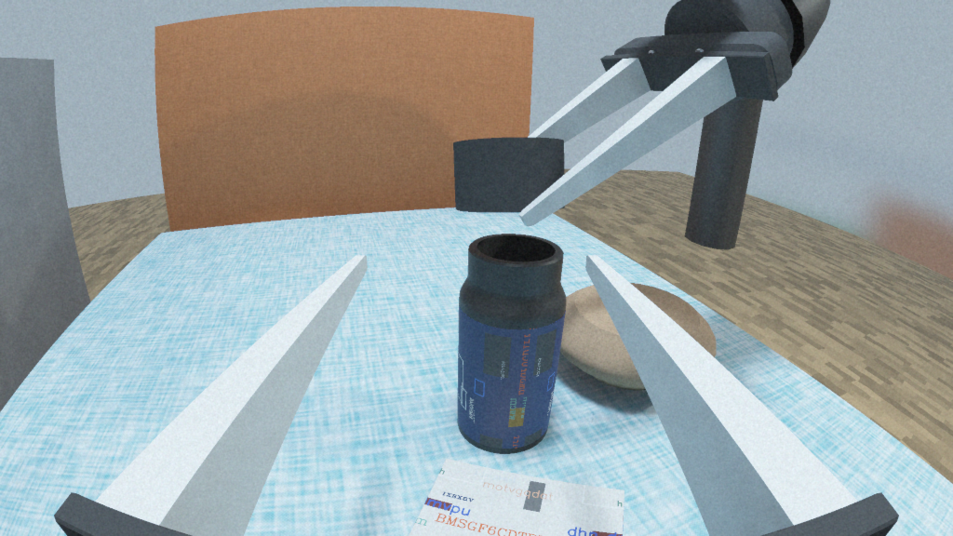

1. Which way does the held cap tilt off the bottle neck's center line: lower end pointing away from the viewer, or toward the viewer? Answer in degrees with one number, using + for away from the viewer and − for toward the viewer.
-9
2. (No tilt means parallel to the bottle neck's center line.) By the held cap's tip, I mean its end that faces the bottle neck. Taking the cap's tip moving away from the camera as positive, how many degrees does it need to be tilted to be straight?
9°
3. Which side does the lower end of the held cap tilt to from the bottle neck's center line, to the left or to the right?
Right
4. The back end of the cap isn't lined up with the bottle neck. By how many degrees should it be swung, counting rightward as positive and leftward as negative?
+4°
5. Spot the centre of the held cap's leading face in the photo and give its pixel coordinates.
(510, 207)
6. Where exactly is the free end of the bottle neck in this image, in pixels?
(516, 247)
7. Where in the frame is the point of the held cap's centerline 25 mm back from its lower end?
(508, 148)
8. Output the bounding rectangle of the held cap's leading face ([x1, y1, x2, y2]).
[455, 203, 565, 212]
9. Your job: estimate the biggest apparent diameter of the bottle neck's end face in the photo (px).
92 px
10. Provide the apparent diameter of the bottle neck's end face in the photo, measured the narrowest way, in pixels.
30 px
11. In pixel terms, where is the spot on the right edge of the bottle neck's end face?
(561, 250)
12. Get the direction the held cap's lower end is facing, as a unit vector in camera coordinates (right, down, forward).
[0.03, 0.98, 0.21]
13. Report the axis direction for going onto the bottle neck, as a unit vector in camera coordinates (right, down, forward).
[-0.03, 0.93, 0.38]
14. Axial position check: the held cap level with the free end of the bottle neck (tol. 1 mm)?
No
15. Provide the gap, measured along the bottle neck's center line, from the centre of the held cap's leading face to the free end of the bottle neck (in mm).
17.0 mm
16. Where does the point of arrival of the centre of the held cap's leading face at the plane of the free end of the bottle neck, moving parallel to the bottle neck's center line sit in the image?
(508, 245)
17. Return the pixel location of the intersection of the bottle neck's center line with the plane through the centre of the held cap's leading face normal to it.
(518, 209)
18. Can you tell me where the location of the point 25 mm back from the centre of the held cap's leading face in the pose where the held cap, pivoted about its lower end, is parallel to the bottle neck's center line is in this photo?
(513, 148)
